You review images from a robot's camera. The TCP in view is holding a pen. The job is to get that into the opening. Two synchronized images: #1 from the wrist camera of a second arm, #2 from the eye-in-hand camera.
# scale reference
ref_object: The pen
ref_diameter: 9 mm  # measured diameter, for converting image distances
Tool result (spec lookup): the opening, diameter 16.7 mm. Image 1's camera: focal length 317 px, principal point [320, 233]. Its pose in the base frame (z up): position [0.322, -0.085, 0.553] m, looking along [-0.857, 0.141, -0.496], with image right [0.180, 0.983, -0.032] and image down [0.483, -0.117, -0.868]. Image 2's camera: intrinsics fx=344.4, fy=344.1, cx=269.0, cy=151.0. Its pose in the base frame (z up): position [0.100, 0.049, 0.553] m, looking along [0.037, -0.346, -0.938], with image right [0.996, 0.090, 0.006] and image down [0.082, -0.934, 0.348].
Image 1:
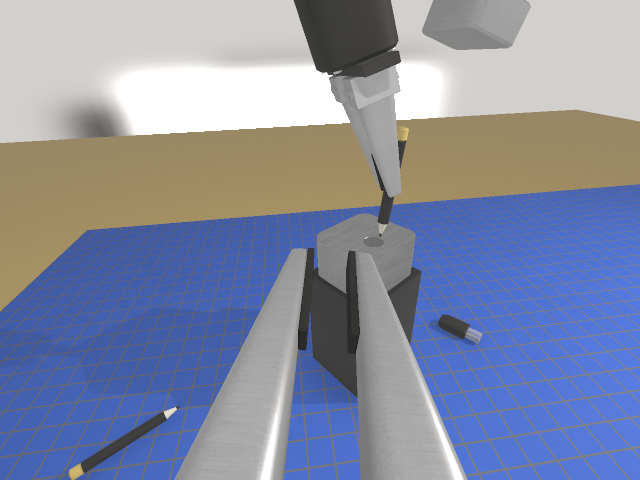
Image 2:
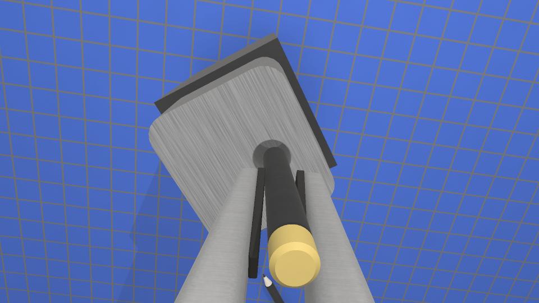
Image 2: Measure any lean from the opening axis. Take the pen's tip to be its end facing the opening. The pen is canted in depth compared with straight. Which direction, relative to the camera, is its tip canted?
Away from the camera
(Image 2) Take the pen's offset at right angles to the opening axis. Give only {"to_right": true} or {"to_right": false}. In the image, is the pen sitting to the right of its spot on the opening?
{"to_right": true}
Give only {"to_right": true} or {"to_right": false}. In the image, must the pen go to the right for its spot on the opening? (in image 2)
{"to_right": false}
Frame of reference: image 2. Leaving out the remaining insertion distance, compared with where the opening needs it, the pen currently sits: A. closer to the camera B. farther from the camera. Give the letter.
A
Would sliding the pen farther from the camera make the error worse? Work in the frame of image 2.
No
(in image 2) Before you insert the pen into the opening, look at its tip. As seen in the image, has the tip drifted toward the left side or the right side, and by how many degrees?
The left side, 2 degrees
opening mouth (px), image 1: [373, 241]
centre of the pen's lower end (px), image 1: [380, 236]
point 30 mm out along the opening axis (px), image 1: [375, 209]
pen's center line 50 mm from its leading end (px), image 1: [391, 179]
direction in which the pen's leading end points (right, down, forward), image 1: [-0.09, 0.87, 0.49]
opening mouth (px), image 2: [271, 158]
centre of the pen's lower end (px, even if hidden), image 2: [273, 150]
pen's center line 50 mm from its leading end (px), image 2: [281, 191]
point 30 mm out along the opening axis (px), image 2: [272, 189]
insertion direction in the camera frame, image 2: [-0.01, -0.35, 0.94]
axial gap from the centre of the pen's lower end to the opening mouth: 4 mm
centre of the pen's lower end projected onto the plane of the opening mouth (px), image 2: [273, 146]
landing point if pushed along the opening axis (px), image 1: [379, 240]
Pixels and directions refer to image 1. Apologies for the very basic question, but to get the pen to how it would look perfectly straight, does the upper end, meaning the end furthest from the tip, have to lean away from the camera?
No
